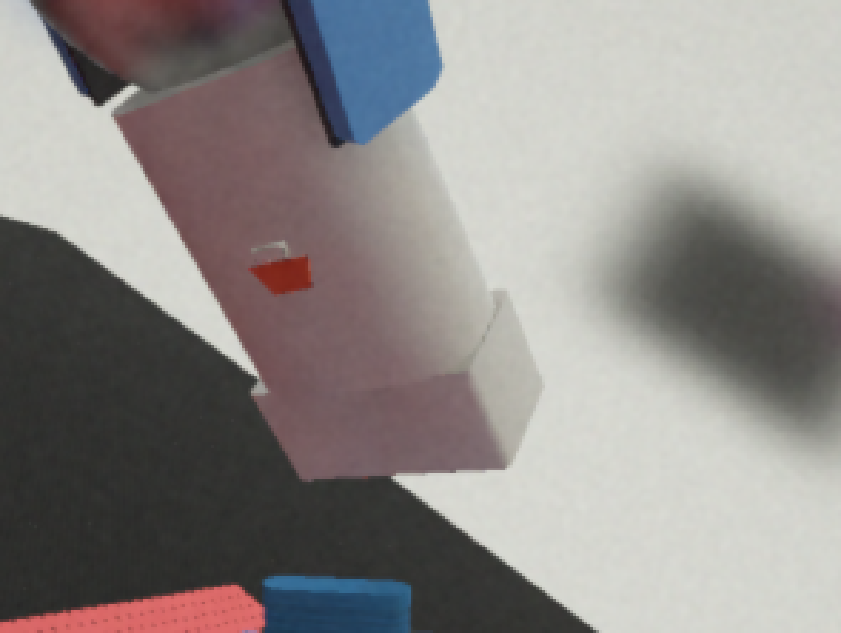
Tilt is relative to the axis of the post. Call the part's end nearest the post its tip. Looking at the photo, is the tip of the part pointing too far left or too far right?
It's pointing too far right.
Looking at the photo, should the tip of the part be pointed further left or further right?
It should be pointed further left.
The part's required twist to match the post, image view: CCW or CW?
CCW
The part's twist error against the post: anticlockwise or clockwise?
The twist error is clockwise.
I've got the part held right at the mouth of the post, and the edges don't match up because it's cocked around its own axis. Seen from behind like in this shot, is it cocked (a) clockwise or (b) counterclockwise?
a
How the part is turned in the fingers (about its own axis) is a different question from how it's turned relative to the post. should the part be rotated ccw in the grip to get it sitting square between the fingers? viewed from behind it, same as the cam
no
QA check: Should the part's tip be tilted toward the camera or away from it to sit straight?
The tip should be tilted 23° toward the camera.
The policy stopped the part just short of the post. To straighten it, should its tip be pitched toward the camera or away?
Its tip should be pitched toward the camera.
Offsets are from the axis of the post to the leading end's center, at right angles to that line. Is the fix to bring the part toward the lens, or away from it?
Toward the lens, 6 mm.
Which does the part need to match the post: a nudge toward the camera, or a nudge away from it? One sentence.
It needs a nudge toward the camera.
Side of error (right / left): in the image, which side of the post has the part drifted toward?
Right
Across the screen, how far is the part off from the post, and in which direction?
10 mm to the right
